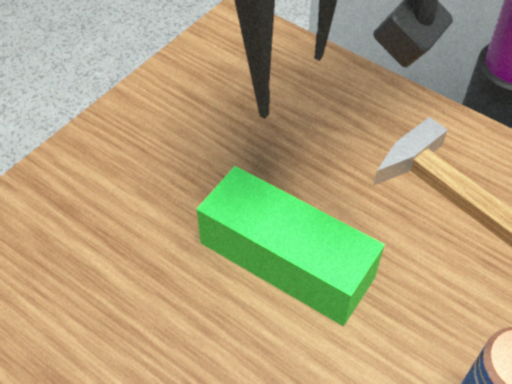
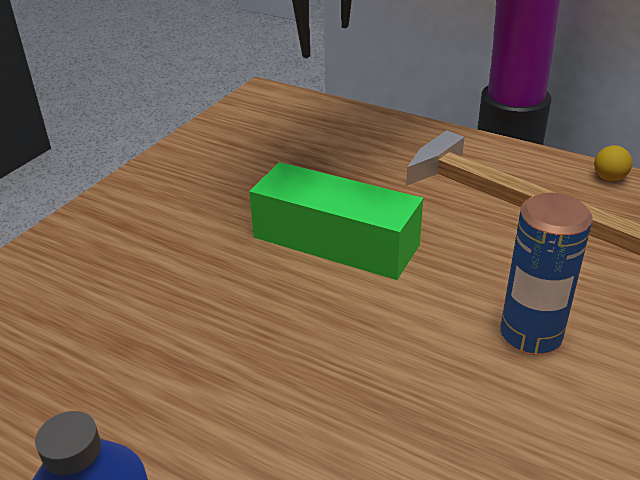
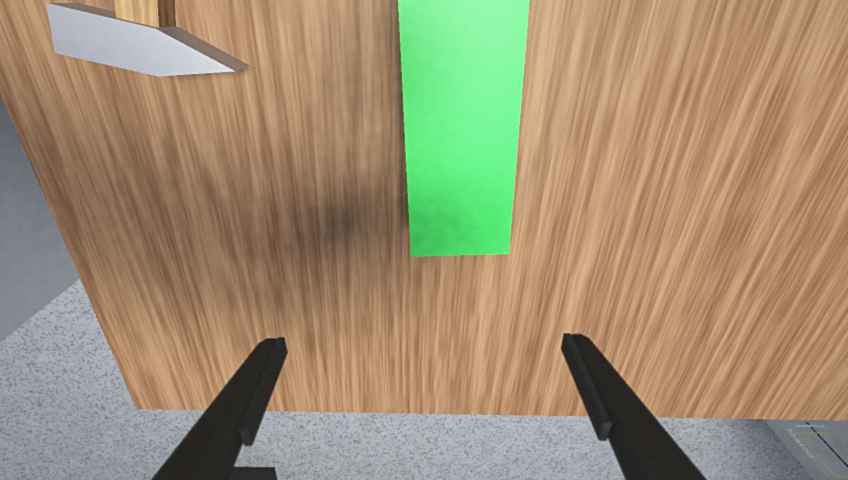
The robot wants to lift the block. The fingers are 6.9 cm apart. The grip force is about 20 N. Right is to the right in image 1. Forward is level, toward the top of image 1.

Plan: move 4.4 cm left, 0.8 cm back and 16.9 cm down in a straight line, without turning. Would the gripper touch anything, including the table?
Yes.
